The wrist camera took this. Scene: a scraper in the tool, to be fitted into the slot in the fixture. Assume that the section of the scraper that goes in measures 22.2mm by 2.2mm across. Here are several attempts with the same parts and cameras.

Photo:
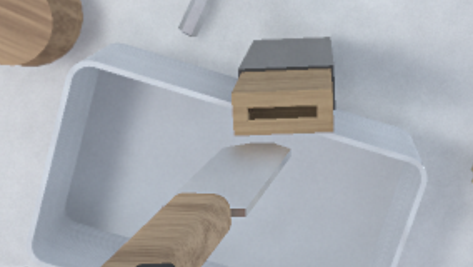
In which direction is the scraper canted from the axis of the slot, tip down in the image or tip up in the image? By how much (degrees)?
up, 1°
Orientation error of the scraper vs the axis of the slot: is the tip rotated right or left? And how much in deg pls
right, 11°

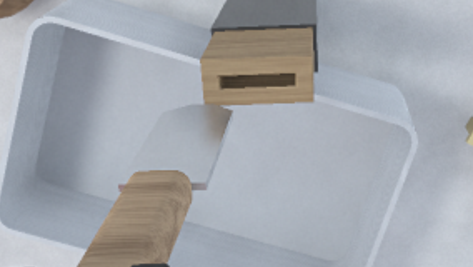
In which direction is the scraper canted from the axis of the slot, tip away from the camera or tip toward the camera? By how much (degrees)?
toward, 2°
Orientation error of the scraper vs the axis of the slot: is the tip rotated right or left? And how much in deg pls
right, 1°
